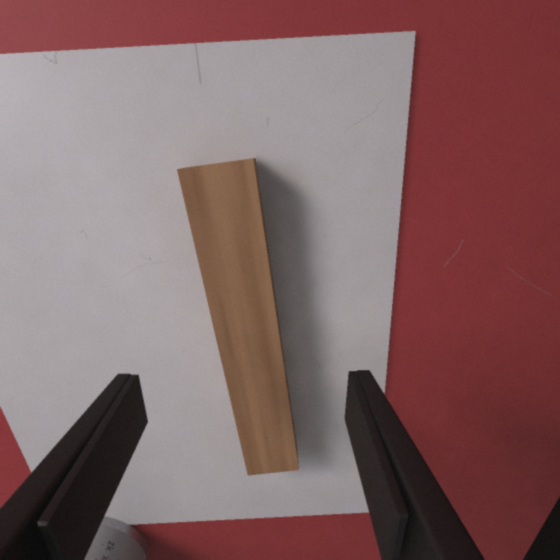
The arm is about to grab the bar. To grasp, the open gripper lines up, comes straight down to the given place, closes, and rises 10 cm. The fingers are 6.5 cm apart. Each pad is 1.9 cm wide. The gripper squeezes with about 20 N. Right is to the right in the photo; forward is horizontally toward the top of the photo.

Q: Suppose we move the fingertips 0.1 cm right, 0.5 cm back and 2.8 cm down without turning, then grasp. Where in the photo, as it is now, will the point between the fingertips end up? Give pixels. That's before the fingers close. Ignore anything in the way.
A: (253, 356)

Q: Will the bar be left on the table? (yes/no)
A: yes

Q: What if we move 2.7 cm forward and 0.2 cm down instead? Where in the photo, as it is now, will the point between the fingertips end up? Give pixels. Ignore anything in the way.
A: (242, 319)
